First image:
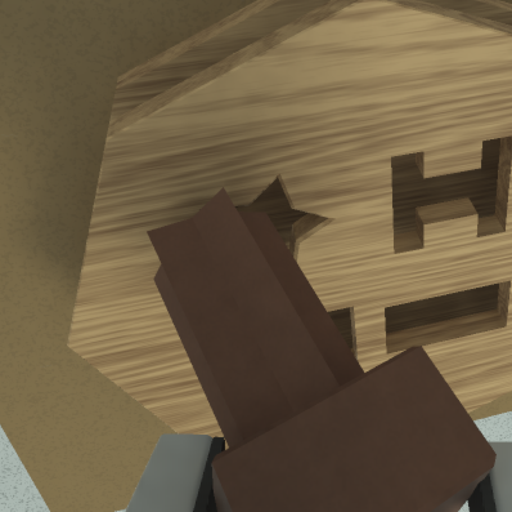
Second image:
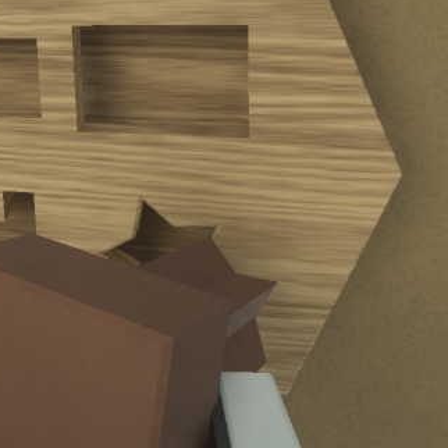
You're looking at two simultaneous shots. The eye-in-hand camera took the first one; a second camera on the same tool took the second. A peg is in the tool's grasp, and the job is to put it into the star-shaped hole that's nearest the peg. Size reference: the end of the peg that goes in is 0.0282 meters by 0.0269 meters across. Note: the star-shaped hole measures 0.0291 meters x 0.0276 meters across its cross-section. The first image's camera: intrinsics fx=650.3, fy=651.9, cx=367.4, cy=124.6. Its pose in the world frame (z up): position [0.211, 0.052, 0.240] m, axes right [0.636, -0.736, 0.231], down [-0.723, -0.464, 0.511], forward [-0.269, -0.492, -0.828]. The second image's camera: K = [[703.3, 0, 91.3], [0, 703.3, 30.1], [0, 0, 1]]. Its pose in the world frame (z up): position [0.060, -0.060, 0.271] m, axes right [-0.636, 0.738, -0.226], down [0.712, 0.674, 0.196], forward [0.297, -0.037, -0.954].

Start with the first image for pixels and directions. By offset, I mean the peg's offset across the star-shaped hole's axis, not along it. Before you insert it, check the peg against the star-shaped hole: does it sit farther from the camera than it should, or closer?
Closer
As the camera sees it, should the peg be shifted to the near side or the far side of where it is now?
the far side
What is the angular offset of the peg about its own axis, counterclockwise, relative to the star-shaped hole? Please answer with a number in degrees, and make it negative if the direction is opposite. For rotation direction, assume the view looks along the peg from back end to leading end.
-6
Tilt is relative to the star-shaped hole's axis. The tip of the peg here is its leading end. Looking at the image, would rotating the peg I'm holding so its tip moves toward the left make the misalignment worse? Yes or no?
Yes
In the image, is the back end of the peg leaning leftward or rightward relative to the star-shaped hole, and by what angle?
Rightward, 20°
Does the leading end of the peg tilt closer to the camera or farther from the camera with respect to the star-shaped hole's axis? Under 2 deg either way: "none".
Closer
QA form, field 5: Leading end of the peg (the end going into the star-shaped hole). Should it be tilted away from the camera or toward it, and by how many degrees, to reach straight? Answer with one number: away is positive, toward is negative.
15°
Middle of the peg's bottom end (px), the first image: (204, 235)
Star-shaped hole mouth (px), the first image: (265, 232)
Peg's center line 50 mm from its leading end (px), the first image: (314, 443)
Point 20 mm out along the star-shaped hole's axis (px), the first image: (275, 293)
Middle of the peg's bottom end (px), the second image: (220, 304)
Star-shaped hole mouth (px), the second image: (164, 260)
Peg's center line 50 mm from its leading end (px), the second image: (107, 377)
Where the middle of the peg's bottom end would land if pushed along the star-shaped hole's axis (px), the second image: (221, 291)
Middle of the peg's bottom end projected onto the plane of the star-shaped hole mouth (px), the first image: (203, 220)
